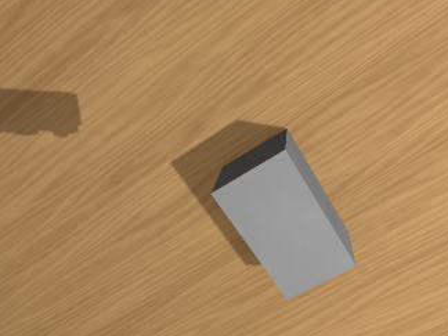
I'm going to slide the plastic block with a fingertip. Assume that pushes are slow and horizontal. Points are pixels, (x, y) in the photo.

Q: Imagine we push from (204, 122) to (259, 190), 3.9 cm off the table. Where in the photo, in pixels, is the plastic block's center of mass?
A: (287, 215)

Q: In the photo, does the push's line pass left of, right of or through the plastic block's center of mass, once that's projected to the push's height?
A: Through it

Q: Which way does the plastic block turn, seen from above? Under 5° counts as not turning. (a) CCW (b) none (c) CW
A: b
